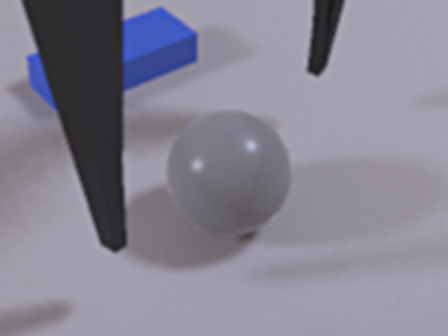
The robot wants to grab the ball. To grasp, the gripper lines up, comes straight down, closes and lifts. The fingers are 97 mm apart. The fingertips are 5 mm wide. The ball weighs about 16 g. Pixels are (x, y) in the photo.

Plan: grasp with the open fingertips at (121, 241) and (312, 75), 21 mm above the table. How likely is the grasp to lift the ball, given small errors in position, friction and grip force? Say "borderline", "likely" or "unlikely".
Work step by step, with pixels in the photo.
Way in: clear.
The fingers overlap it by 16 mm from their tips.
Width at the pads: 35 mm
Once gripped, the pads press on it about 15° from head-on.
Weight: about 16 g
Center of mass: (228, 172), 5 mm horizontally from the middle of where it's gripped
The pads can hold that.
Answer: likely
